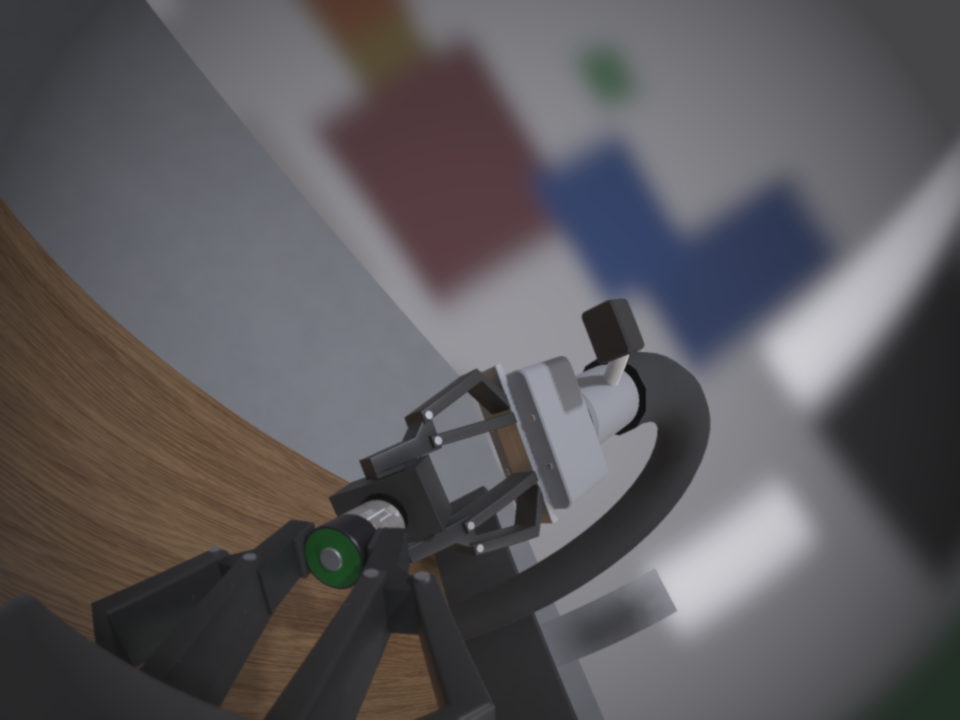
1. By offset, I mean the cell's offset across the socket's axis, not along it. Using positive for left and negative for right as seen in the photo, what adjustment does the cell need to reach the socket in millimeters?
+2.0 mm

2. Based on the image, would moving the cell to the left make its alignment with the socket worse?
No

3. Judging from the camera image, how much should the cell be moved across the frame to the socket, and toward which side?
2.0 mm toward the left

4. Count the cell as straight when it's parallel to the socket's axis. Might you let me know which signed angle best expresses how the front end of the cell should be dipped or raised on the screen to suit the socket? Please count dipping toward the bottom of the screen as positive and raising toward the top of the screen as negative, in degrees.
-5°

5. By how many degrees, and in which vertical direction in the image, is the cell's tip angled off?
5° down

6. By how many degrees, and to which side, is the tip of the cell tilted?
4° to the right

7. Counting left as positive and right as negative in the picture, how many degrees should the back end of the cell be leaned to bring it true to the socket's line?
-4°

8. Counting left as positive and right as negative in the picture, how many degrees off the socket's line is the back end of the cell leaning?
4°
